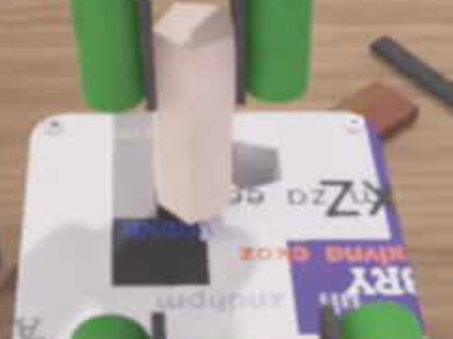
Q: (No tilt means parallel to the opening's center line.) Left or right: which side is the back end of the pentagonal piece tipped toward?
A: Left

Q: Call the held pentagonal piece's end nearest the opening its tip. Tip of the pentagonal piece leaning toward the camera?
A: Yes

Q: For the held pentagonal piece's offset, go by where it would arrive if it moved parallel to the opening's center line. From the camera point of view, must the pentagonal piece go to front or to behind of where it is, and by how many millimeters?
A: To behind, 14.4 mm

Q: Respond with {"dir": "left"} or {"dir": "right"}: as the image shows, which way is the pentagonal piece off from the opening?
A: {"dir": "left"}

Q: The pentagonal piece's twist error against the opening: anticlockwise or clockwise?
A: The twist error is anticlockwise.

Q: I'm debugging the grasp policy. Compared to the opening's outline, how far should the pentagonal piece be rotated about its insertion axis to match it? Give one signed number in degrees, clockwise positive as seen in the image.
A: 8°

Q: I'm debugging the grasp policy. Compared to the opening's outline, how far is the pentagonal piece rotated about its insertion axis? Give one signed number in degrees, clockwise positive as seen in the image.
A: -8°
